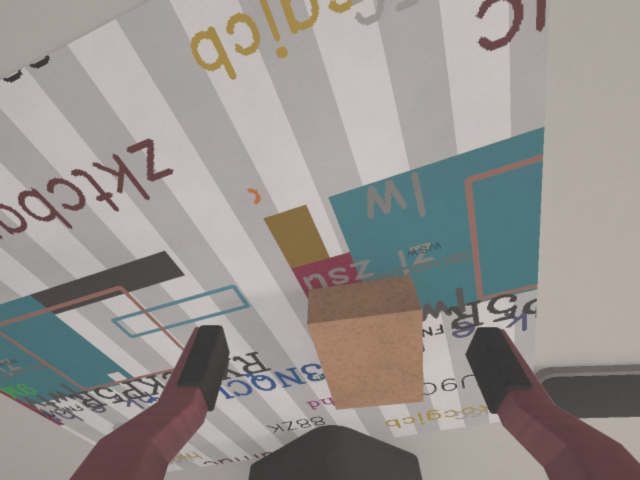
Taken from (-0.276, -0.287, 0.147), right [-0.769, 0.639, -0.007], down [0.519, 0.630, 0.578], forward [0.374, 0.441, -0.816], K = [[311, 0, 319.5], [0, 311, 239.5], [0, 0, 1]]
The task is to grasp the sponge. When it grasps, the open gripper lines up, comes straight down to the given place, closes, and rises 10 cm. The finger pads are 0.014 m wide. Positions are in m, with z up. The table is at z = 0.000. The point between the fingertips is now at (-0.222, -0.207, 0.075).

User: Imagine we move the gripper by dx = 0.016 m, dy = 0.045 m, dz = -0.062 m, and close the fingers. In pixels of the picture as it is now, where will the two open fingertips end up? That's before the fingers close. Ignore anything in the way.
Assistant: (291, 301) and (437, 302)

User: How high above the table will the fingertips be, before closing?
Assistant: 0.013 m

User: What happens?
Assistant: It's held firmly, and lifts cleanly.
